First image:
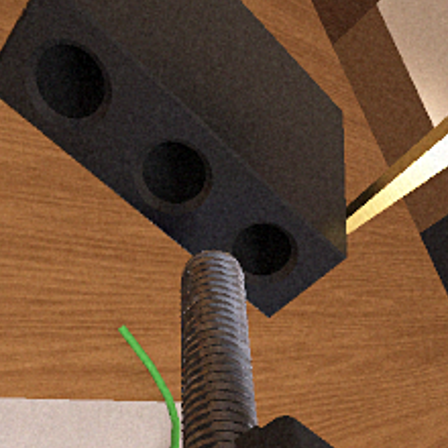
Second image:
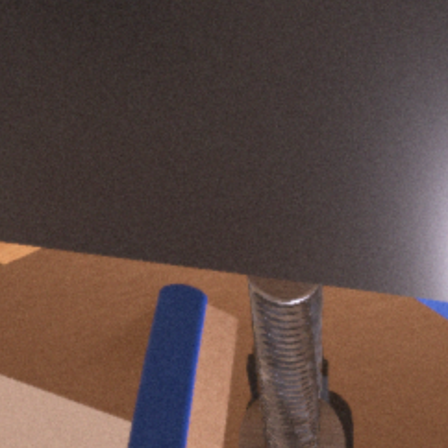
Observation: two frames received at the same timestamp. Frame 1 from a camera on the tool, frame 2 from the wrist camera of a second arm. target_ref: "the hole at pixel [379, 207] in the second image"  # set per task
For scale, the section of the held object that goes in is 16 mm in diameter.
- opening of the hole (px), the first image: (261, 254)
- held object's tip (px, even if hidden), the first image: (211, 276)
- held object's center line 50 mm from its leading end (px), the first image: (218, 416)
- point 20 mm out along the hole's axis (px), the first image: (257, 300)
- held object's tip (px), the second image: (284, 266)
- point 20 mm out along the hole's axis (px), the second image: (367, 263)
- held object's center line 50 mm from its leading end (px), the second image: (289, 383)
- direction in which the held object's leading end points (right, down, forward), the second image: [-0.08, -0.79, -0.61]
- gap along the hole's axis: 0.025 m
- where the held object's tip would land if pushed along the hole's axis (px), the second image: (287, 198)
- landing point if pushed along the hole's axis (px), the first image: (220, 217)

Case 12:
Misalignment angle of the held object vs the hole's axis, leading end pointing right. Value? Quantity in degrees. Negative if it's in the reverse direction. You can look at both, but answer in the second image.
-3

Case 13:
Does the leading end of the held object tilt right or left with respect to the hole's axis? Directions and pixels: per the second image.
left

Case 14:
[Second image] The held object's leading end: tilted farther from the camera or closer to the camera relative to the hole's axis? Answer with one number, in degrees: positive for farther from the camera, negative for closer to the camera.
6

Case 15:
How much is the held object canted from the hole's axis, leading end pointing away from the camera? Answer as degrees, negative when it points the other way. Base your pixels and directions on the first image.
3

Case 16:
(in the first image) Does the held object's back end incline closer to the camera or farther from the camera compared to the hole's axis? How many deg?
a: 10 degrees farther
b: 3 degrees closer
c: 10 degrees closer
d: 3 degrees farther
b

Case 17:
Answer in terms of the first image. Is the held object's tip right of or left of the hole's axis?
left

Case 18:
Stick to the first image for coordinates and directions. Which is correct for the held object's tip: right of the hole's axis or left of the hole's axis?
left
